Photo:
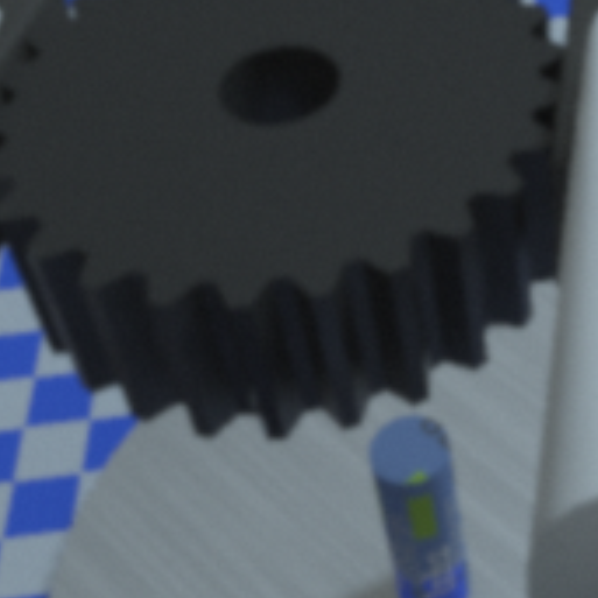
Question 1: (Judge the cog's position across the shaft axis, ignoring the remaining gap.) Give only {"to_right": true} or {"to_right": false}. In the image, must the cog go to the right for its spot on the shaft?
{"to_right": true}
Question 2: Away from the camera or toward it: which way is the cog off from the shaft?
toward
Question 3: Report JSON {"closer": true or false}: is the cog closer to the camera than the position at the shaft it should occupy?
{"closer": true}
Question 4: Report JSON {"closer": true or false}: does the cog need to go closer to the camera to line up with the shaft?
{"closer": false}
